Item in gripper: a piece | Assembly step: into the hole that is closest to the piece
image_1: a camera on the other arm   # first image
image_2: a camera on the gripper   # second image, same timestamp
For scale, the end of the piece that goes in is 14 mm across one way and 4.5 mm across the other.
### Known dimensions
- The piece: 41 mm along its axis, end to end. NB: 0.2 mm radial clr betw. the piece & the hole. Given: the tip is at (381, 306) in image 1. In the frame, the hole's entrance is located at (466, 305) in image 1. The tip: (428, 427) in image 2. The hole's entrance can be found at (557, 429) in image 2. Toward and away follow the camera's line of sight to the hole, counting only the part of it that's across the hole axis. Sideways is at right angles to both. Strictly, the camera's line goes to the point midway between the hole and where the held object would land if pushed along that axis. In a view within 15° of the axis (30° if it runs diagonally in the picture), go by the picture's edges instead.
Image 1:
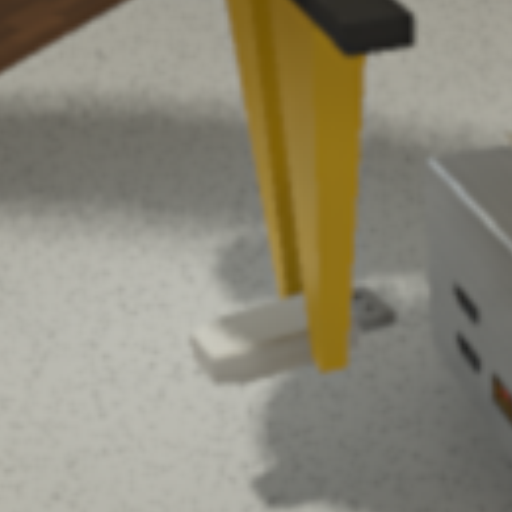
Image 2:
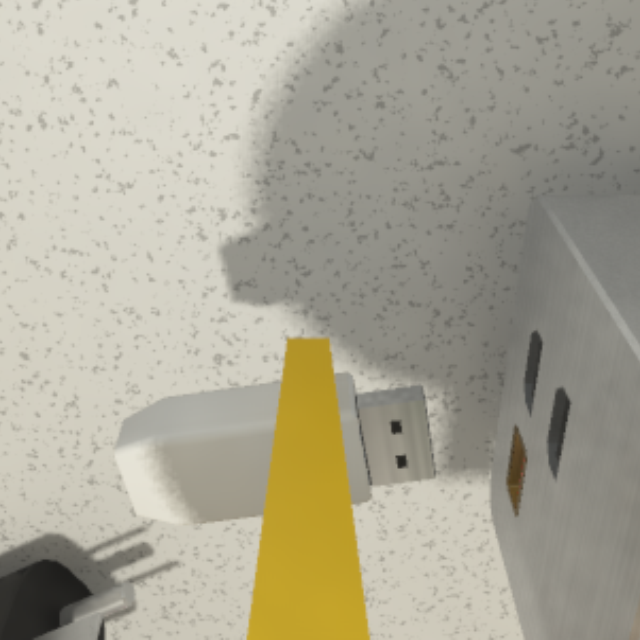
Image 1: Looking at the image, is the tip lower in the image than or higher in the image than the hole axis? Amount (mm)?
3.5 mm higher
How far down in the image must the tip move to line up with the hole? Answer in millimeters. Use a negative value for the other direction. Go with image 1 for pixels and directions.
3.5
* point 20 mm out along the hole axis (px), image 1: (378, 323)
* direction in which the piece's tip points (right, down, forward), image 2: [0.99, -0.16, -0.06]
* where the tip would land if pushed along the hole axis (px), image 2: (565, 427)
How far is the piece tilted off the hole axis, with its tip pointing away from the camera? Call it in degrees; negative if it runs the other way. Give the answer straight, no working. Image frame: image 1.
9
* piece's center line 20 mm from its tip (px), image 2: (281, 446)
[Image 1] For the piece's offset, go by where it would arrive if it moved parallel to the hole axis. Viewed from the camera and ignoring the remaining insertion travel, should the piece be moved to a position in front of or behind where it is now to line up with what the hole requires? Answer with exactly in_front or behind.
in_front
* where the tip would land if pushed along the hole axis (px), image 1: (461, 290)
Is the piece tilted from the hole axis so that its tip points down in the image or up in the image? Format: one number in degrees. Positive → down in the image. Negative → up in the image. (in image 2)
-7
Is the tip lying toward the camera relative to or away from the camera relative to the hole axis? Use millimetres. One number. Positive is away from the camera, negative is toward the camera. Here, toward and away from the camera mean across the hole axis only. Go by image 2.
-3.7
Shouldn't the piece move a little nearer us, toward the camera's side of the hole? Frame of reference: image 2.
No
